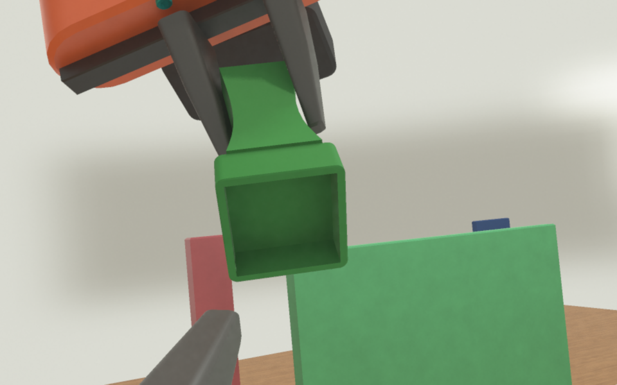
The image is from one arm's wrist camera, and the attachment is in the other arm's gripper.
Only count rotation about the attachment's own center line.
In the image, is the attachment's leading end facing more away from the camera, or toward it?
toward

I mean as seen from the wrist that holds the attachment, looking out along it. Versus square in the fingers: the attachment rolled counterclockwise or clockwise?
counterclockwise
